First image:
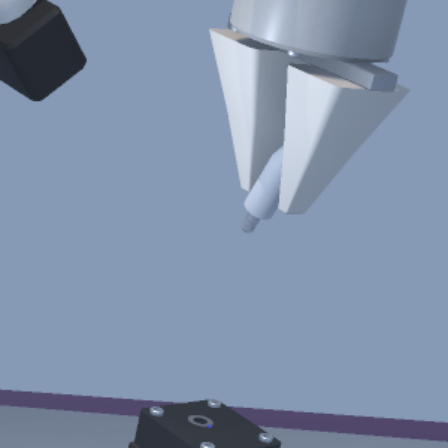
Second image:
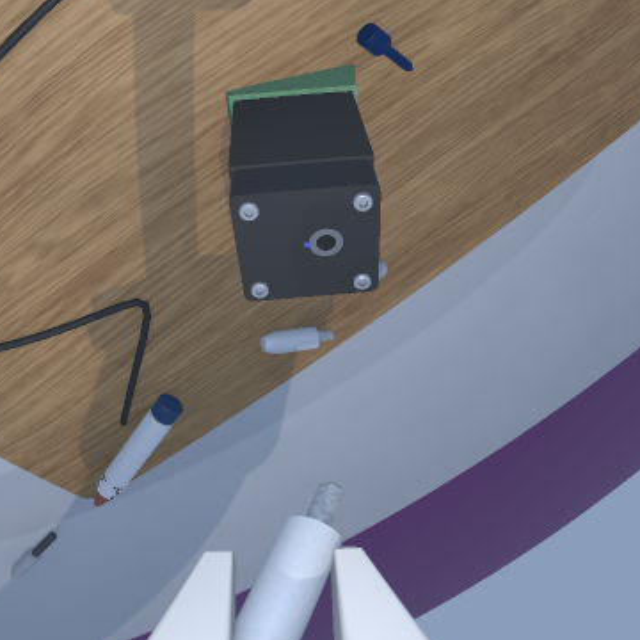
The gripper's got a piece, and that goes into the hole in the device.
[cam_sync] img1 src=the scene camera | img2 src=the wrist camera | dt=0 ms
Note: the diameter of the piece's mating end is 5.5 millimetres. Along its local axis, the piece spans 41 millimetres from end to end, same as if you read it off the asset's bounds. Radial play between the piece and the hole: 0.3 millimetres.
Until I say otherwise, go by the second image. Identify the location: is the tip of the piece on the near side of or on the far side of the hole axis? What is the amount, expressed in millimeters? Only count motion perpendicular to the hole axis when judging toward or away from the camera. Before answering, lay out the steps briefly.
The second image: tip at (332, 487), hole at (326, 242)
The first image: tip at (245, 229), hole at (200, 420)
Let g be the gap along the axis, d the offset away from the second image's camera, and s the offset to the right in the second image
s ≈ -5.5 mm
In the second image it looks 49.0 mm out along the axis: 0.62 g + 0.78 d + 0.02 s = 49.0
In the first image it looks 75.7 mm out along the axis: 0.92 g + 0.29 d + 0.26 s = 75.7
Solving: g = 85.4 mm, d = -4.9 mm
=> 4.9 mm to the near side
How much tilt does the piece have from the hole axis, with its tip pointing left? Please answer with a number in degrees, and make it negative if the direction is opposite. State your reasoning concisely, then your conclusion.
Tip at (332, 487)
30 mm back along its center line: (274, 617)
If it were straight, that would be at (345, 627)
The difference has a component of 69.5 px left
At about 5.6 px/mm, that's 69.5 / 5.6 = 12.4 mm
Its rear end leans asin(12.4 / 30) = 24° that way, so its tip points right
=> -24
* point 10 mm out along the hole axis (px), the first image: (205, 398)
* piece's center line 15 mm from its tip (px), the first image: (263, 200)
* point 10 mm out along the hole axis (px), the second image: (329, 263)
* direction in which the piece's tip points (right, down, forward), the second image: [0.40, -0.60, 0.70]
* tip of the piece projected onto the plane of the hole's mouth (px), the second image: (306, 232)
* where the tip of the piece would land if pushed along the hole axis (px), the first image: (200, 428)
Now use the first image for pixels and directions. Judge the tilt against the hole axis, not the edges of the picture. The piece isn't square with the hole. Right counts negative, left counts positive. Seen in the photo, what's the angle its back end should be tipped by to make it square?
16°
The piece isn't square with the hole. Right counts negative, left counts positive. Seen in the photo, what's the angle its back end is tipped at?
-16°
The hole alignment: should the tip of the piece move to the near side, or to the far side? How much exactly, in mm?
7.4 mm to the far side
